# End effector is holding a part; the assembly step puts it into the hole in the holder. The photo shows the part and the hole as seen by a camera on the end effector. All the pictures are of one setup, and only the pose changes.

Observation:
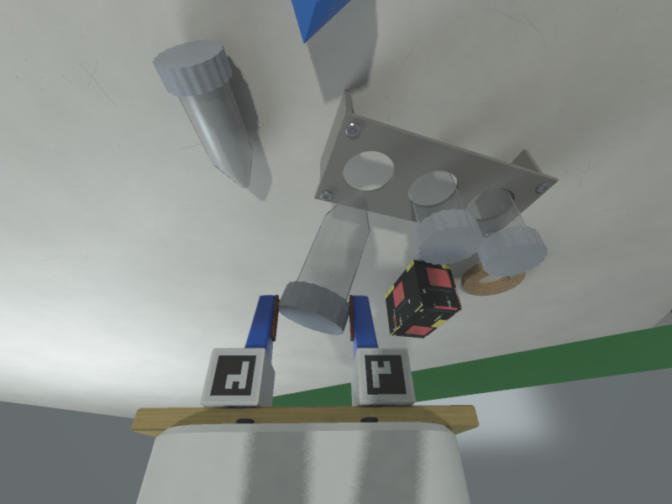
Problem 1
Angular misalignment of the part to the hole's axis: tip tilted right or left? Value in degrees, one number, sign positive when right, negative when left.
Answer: 21

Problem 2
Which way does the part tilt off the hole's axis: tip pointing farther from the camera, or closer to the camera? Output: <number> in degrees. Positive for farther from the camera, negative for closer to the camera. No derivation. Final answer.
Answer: -6

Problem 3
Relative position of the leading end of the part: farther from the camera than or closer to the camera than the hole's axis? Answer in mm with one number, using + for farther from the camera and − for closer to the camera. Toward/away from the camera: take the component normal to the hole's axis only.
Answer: 5.5

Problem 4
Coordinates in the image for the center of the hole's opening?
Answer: [368, 173]

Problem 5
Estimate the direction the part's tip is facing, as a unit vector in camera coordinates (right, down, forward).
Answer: [0.32, -0.83, 0.45]

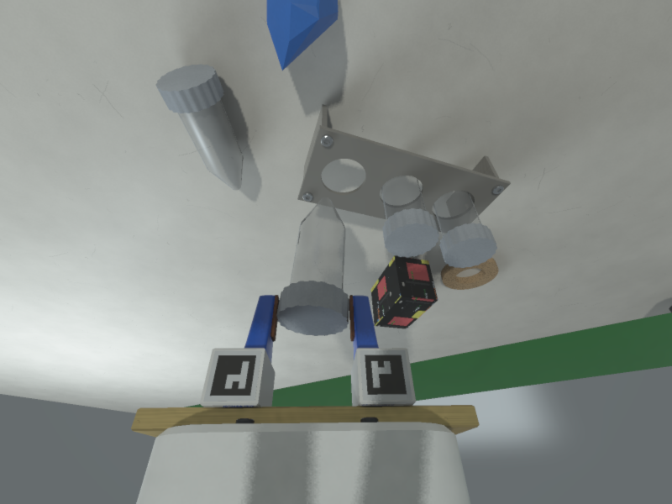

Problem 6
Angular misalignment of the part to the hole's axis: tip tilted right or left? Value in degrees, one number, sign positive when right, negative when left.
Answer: 4

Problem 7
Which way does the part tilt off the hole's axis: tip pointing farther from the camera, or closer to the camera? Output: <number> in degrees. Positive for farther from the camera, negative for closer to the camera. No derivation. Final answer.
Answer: 0

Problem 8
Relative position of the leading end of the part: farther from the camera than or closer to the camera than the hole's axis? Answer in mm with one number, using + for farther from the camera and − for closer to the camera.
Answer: -1.1

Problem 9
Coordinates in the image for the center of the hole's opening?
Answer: [343, 177]

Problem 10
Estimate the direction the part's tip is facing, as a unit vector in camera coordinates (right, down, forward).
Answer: [0.06, -0.79, 0.60]

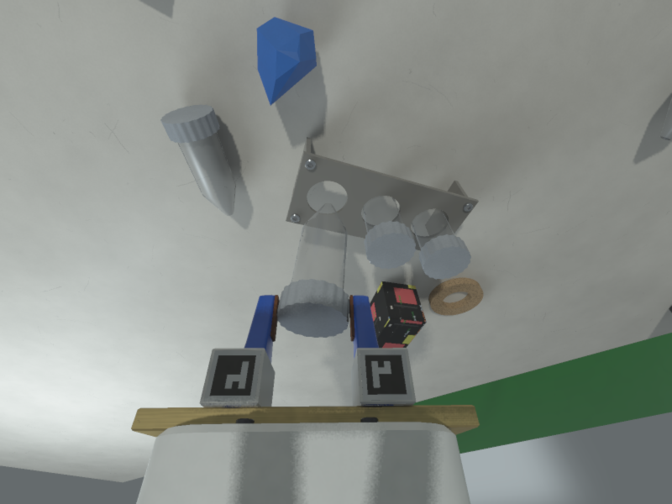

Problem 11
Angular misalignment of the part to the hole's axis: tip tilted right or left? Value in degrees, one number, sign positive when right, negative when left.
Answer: 7

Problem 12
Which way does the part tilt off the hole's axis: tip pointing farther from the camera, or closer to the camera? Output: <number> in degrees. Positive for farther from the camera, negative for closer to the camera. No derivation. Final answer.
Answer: -5

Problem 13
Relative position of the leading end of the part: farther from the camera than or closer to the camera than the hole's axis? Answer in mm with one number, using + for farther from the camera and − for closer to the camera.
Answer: -12.8

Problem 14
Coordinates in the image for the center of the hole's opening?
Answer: [327, 199]

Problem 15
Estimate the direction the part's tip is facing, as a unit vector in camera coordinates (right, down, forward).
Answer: [0.07, -0.75, 0.65]

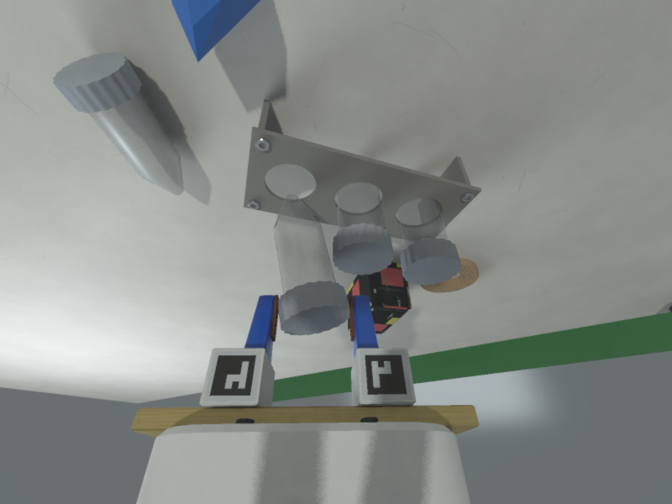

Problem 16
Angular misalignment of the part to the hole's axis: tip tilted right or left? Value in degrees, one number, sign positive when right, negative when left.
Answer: -12

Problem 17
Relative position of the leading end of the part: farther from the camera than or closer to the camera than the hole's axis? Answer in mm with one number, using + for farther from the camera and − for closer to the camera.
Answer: 6.6

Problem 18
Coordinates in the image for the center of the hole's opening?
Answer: [290, 184]

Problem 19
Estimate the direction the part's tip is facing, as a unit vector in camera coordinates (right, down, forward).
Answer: [-0.23, -0.81, 0.54]

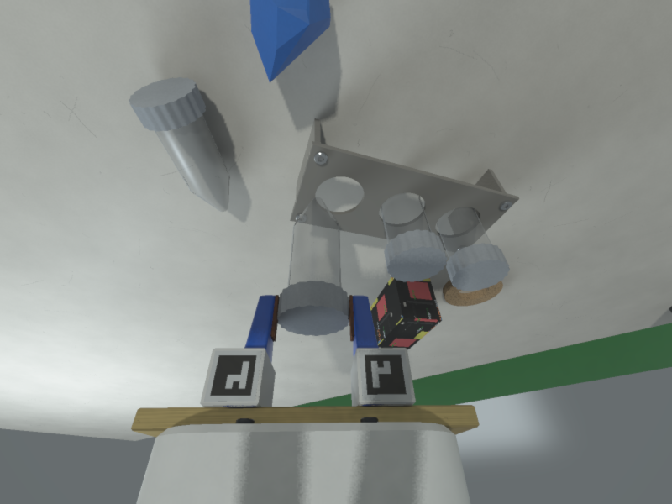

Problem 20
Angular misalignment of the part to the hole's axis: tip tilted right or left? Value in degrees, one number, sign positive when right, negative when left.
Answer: 2

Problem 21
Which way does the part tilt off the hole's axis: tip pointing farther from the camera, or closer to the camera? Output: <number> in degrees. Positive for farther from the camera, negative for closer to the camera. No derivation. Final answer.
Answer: -2

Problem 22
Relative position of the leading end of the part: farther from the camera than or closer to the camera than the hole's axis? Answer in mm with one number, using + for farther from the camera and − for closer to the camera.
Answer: 2.1

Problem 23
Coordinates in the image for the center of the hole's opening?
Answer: [339, 196]

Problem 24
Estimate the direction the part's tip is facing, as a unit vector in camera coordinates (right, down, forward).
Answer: [-0.01, -0.80, 0.60]

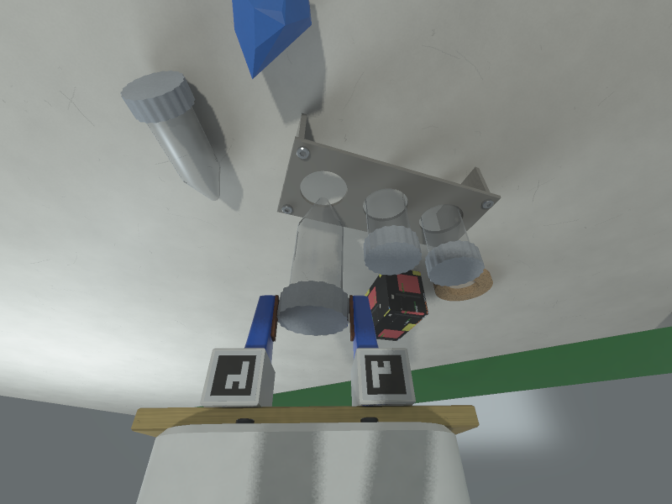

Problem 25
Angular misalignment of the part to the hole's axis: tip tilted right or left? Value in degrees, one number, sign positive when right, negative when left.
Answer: 2

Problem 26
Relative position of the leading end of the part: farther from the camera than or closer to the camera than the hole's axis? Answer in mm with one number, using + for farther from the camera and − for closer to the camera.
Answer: 0.7

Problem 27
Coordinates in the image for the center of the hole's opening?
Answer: [323, 190]

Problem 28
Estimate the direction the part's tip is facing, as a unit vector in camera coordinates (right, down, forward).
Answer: [0.03, -0.80, 0.61]

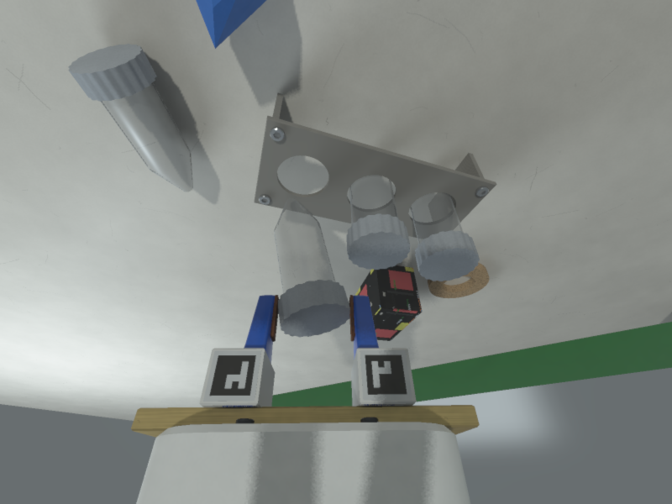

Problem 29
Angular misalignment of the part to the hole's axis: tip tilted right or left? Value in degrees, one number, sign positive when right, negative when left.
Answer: -12

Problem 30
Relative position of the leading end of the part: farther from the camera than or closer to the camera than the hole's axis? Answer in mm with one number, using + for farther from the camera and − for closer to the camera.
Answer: 14.7

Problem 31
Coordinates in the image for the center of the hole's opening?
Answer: [303, 177]

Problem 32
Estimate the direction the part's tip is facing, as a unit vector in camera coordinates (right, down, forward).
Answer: [-0.23, -0.78, 0.58]

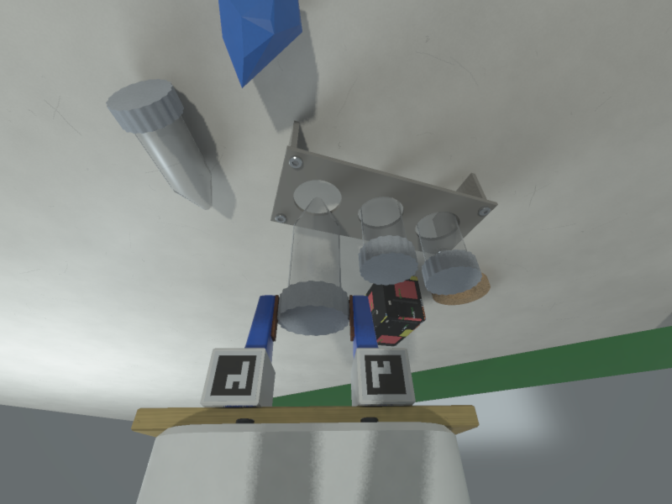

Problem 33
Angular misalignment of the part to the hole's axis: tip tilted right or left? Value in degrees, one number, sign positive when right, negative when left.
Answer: 0

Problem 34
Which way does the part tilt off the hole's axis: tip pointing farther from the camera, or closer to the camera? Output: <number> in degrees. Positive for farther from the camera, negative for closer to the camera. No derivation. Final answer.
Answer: 0

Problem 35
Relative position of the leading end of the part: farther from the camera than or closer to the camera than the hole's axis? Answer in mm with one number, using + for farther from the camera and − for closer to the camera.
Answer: 0.0

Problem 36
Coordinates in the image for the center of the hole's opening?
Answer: [317, 199]

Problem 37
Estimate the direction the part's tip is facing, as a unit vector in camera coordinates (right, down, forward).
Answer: [-0.01, -0.80, 0.60]
